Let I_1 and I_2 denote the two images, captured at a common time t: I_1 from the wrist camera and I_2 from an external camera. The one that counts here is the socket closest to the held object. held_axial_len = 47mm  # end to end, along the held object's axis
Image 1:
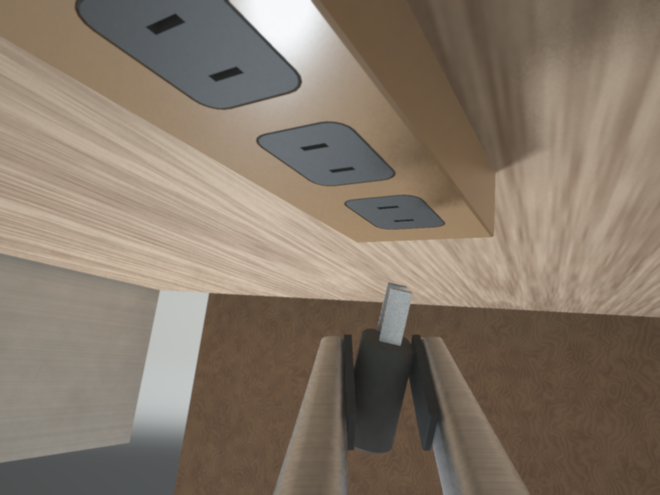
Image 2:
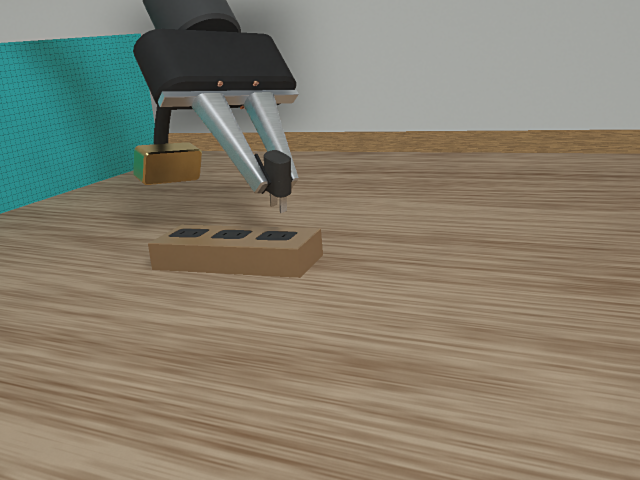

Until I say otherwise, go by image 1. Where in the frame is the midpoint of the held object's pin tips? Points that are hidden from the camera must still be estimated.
(399, 286)
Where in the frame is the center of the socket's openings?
(396, 214)
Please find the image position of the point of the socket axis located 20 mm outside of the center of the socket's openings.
(391, 277)
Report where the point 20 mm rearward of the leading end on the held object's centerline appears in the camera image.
(385, 350)
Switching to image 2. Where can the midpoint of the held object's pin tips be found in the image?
(278, 208)
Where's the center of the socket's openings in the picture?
(276, 235)
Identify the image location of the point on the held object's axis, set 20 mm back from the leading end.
(278, 187)
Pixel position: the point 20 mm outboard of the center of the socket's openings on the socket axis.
(274, 211)
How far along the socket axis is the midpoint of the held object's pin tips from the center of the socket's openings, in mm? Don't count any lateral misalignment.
22 mm
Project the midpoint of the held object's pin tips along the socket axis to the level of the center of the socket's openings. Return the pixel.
(281, 235)
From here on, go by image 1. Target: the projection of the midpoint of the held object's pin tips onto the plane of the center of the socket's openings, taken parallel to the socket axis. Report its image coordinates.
(404, 217)
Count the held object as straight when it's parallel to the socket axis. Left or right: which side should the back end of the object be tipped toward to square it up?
Right
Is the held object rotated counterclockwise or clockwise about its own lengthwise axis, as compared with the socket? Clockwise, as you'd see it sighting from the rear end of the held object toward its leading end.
Clockwise
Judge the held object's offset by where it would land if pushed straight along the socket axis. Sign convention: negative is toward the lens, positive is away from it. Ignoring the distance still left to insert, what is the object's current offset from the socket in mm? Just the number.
3
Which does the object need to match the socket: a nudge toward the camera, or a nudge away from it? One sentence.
It needs a nudge toward the camera.
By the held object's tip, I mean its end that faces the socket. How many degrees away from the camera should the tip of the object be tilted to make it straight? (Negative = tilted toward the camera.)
15°
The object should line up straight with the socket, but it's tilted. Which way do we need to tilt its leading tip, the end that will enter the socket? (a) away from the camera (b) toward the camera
a
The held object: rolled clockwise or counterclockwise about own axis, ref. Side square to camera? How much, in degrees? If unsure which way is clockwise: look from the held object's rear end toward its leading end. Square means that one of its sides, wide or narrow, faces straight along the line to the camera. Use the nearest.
7 degrees clockwise
